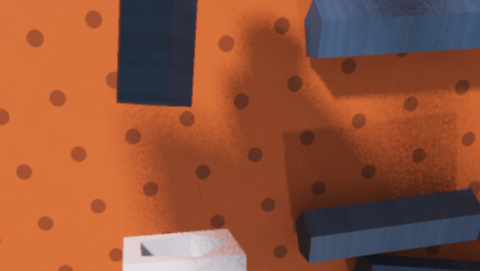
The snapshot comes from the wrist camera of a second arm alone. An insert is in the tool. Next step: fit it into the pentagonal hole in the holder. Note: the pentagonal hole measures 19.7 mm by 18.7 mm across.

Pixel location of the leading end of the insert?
(150, 104)
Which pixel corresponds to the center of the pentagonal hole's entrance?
(179, 245)
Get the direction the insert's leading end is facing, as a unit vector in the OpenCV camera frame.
[-0.06, 0.98, 0.21]
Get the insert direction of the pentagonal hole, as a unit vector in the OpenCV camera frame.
[0.06, 0.96, 0.26]
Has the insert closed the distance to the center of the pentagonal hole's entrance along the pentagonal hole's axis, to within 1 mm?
no
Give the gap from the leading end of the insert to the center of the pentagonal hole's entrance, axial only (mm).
28.9 mm
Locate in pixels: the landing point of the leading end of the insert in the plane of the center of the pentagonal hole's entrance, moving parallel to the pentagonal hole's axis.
(160, 222)
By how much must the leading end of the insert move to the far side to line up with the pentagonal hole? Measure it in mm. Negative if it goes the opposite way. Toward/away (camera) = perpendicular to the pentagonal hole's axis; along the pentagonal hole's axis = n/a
-23.9
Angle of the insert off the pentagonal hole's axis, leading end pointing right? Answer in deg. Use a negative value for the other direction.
-7
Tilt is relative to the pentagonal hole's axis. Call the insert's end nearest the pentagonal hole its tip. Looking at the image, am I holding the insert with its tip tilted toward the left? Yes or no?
Yes
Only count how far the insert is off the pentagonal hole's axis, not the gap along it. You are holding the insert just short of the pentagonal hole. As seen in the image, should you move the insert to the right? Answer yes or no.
Yes
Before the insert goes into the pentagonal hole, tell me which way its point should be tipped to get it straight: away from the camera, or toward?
Away
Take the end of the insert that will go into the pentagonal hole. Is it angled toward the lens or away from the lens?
Toward the lens
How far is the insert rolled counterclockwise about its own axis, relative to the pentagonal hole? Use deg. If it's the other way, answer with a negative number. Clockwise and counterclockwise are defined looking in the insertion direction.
4
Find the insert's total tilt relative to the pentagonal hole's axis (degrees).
8°
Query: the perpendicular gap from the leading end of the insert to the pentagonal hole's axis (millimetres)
24.3 mm
